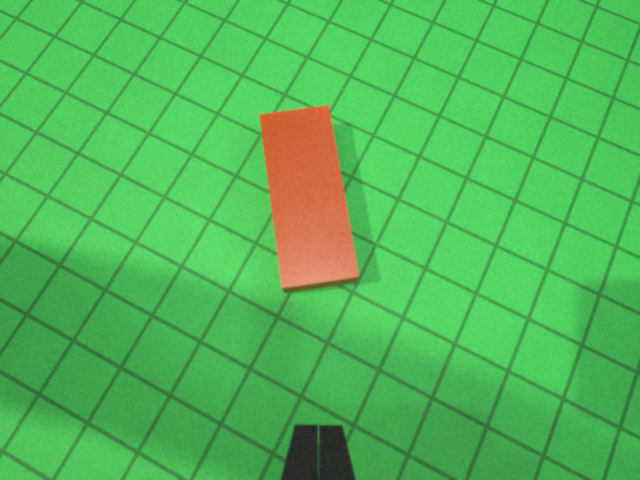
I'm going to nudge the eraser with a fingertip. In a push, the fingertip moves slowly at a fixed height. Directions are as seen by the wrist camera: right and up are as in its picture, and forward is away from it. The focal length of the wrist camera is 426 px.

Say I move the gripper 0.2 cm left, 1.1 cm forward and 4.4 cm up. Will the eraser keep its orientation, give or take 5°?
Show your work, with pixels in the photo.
The push goes from [318, 441] to [312, 275].
In the photo, it goes mostly up.
The center of mass is at [307, 198].
The push's line passes through the center of mass.
Pushing up, through the center of mass, slides it with almost no turn.
Answer: Yes
